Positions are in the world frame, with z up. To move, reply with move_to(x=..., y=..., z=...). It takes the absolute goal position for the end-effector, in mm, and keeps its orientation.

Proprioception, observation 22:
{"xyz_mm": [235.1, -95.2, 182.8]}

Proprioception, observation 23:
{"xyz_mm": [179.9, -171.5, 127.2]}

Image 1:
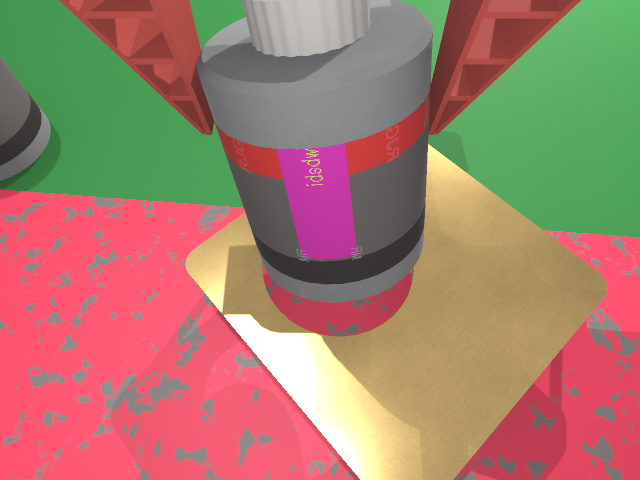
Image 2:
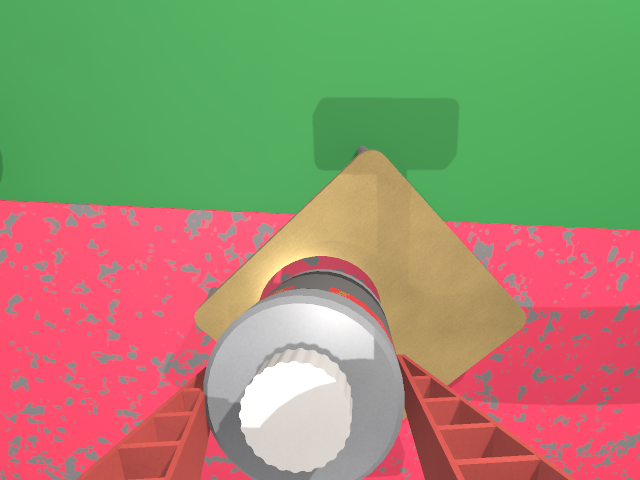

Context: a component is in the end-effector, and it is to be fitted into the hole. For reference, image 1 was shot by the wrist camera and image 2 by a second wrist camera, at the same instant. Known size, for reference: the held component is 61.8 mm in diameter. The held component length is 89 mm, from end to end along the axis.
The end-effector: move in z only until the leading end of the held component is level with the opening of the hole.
move_to(x=179.9, y=-171.5, z=108.3)
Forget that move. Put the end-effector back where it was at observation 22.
move_to(x=235.1, y=-95.2, z=182.8)
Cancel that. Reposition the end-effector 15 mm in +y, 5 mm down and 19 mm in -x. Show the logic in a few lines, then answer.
Now at [179.9, -171.5, 127.2]
Move by [-19.0, 15.0, -5.0]
x: 179.9 - 19.0 = 160.9
y: -171.5 + 15.0 = -156.5
z: 127.2 - 5.0 = 122.2
So: move_to(x=160.9, y=-156.5, z=122.2)
